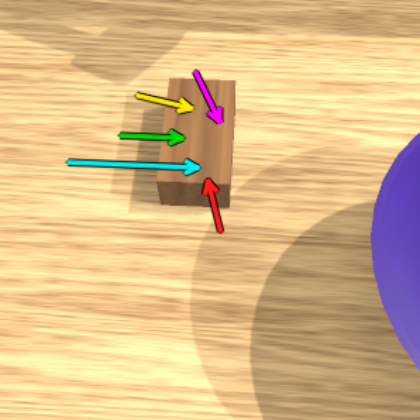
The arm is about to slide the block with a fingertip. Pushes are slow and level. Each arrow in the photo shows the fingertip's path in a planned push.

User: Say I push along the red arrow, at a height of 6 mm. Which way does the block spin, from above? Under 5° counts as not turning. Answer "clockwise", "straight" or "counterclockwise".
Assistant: straight
